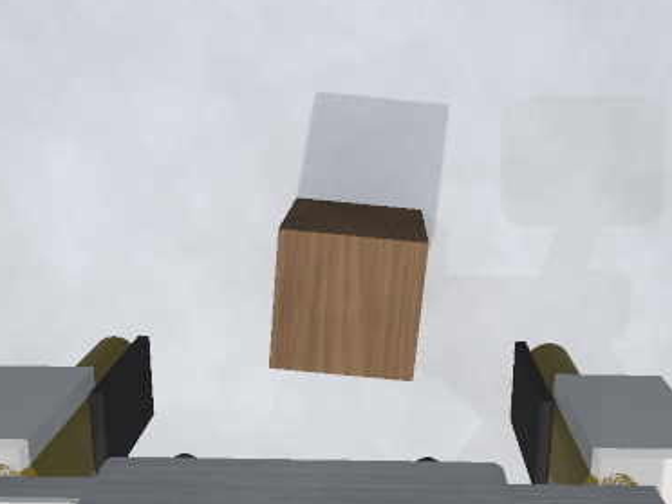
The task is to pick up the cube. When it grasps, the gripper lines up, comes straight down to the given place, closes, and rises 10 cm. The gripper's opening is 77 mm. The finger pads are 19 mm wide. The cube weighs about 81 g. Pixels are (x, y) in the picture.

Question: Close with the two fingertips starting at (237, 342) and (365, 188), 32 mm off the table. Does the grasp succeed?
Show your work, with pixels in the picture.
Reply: Way in: clear.
The fingers overlap it by 19 mm from their tips.
They meet a corner or a slope.
That's too steep for friction to hold.
Answer: No
